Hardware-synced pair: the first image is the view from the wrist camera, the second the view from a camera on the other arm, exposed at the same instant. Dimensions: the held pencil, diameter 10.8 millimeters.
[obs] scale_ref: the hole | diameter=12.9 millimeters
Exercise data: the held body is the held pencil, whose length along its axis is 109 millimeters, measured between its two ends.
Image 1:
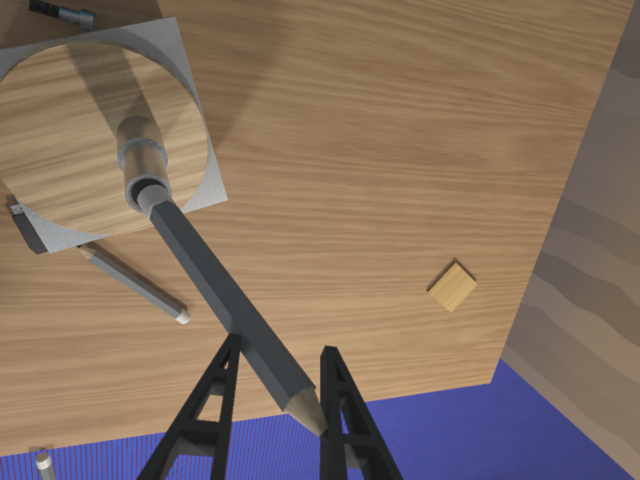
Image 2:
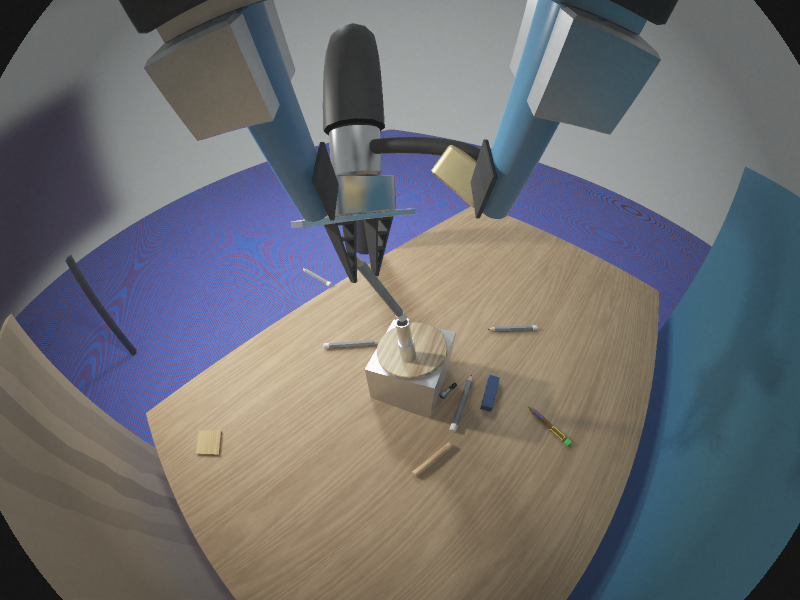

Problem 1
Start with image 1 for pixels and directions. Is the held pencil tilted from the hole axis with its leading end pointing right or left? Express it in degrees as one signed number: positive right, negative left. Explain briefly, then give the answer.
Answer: Leading end at [151, 195]
50 mm back along its center line: [215, 284]
If it were straight, that would be at [164, 272]
The difference has a component of 50.2 px right
At about 3.51 px/mm, that's 50.2 / 3.51 = 14.3 mm
Its rear end leans asin(14.3 / 50) = 17° that way, so its leading end points left
=> -17
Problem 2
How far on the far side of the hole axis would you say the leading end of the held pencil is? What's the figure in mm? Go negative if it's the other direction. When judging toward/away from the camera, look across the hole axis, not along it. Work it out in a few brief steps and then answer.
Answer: Image 1: leading end at [151, 195], hole at [148, 194]
Image 2: leading end at [403, 318], hole at [402, 322]
Let g be the gap along the axis, d the offset away from image 1's camera, and s the offset to the right in image 1
s ≈ 0.7 mm
In image 1 it looks 0.5 mm out along the axis: 0.44 g + 0.9 d = 0.5
In image 2 it looks 4.1 mm out along the axis: 0.71 g + 0.46 d - 0.53 s = 4.1
Solving: g = 8.7 mm, d = -3.7 mm
=> -3.7
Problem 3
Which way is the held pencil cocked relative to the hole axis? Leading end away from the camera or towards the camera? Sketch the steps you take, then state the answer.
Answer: Leading end at [151, 195]
50 mm back along its center line: [215, 284]
If it were straight, that would be at [164, 272]
The difference has a component of 26.8 px away from the camera
At about 2.7 px/mm, that's 26.8 / 2.7 = 9.9 mm
Its rear end leans asin(9.9 / 50) = 11° that way, so its leading end points towards the camera
=> Towards
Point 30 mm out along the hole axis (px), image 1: [155, 233]
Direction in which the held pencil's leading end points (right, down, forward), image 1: [-0.60, -0.60, 0.52]
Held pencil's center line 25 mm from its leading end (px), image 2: [393, 306]
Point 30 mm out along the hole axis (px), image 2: [398, 303]
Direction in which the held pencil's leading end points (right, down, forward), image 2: [0.44, 0.60, 0.67]
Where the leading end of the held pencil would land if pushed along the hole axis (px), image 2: [404, 323]
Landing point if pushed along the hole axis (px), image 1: [149, 185]
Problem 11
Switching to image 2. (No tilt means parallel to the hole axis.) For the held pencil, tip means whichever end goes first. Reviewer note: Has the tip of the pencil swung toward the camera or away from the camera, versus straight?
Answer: The tip has swung 5° away from the camera.
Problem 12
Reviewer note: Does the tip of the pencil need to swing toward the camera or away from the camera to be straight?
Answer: The tip needs to swing 5° toward the camera.
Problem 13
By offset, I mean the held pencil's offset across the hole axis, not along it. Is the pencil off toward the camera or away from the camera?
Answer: toward the camera
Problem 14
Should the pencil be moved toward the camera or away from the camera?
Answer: away from the camera
